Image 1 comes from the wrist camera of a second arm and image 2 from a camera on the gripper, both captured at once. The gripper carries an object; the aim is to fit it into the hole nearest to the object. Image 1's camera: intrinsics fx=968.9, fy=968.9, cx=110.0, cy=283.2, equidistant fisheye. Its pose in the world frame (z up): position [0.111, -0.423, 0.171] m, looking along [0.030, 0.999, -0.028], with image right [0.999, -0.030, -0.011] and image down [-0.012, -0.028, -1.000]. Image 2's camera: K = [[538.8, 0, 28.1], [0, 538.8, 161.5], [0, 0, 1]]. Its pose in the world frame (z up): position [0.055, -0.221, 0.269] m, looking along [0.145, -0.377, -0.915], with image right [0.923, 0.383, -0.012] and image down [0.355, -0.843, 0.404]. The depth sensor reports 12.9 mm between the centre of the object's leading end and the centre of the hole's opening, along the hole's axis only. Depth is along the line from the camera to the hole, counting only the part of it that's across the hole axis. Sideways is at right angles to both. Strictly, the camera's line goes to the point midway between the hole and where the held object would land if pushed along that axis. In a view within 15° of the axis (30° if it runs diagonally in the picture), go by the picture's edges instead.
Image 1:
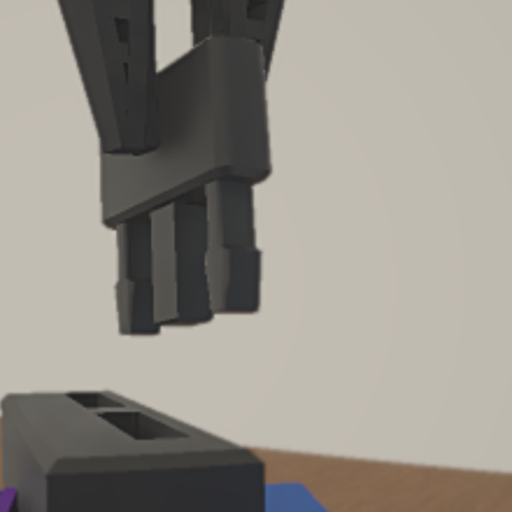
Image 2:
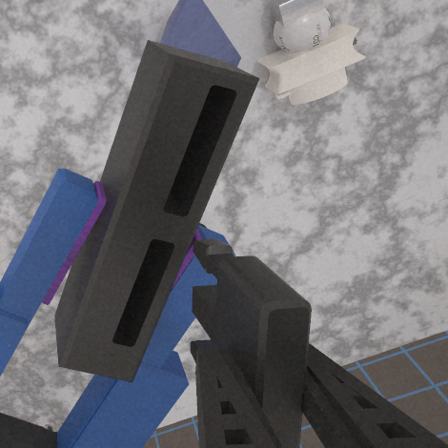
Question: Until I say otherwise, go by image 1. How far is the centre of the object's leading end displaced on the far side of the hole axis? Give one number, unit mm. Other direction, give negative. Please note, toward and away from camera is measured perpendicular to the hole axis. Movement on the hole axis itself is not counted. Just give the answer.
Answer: 12.6
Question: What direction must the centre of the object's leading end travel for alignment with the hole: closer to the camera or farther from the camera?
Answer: Closer
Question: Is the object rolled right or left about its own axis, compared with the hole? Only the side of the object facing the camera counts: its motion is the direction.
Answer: Right
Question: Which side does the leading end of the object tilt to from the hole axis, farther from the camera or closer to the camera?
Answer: Closer
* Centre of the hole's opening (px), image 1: (136, 423)
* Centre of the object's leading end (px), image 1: (184, 324)
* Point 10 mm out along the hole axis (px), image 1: (135, 348)
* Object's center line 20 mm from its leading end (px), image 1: (178, 191)
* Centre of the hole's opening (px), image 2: (142, 295)
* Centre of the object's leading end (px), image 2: (203, 297)
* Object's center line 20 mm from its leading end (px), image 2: (238, 342)
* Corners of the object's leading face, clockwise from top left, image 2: (193, 240), (218, 238), (213, 351), (189, 352)
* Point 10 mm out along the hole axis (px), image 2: (150, 317)
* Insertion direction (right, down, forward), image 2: [0.00, -0.34, 0.94]
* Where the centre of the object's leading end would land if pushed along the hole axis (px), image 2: (188, 269)
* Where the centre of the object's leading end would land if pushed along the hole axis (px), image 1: (186, 413)
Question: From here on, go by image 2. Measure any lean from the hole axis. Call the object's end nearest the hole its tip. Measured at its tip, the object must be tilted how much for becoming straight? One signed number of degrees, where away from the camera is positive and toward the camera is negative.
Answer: -5°
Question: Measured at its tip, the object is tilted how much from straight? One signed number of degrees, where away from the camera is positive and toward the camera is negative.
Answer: +5°
